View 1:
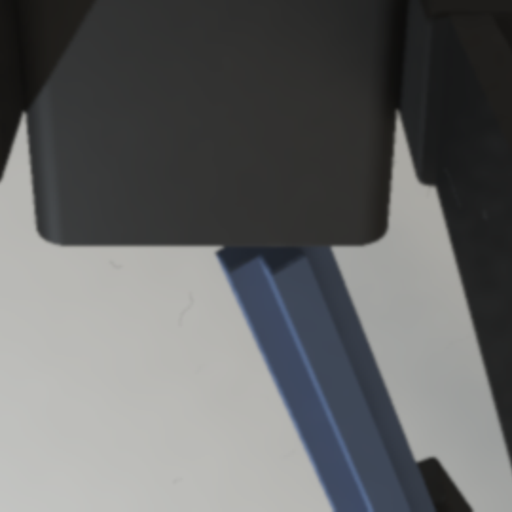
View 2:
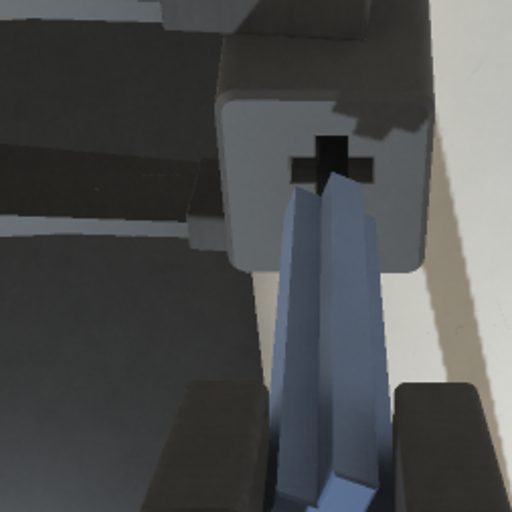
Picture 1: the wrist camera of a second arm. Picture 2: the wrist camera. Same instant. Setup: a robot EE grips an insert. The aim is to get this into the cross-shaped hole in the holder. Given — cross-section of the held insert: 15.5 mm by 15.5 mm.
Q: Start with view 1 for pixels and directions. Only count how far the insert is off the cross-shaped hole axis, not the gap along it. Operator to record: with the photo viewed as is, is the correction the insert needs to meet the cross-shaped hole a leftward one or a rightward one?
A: Leftward

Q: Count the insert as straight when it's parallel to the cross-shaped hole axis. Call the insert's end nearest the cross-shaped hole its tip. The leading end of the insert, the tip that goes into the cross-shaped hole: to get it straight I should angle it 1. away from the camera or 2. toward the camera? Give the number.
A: 1

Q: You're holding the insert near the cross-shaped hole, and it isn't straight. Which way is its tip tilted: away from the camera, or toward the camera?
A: toward

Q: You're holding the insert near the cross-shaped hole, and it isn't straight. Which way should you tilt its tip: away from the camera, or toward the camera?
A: away

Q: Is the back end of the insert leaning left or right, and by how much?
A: Right, 19°
